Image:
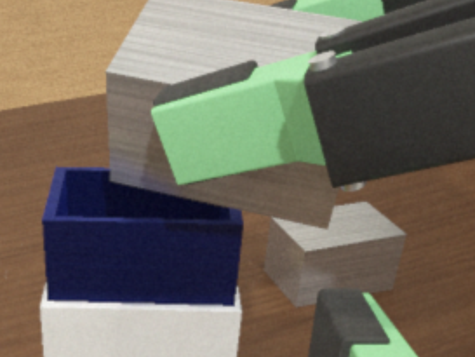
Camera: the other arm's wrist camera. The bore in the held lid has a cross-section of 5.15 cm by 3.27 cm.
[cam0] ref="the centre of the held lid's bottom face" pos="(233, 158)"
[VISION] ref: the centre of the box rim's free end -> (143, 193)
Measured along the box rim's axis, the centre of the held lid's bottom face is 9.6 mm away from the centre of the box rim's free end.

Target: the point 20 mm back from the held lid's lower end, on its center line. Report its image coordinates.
(241, 93)

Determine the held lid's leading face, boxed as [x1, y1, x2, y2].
[110, 97, 352, 230]

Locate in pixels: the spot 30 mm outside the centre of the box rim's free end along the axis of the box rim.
(145, 80)

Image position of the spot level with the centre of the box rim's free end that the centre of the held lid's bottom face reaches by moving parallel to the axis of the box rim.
(230, 192)

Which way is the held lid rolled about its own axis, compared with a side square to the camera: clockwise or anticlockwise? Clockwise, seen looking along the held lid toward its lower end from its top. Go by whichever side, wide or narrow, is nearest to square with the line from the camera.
clockwise

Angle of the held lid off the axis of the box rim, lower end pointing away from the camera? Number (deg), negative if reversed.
17

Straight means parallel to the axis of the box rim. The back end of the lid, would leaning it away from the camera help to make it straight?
Yes

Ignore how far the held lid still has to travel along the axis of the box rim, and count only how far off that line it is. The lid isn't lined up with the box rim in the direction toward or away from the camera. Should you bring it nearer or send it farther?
Nearer

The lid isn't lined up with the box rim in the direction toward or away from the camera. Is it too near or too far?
Too far

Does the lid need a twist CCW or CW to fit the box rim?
It needs a 17° twist CCW.

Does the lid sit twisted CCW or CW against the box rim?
It sits twisted 17° CW.
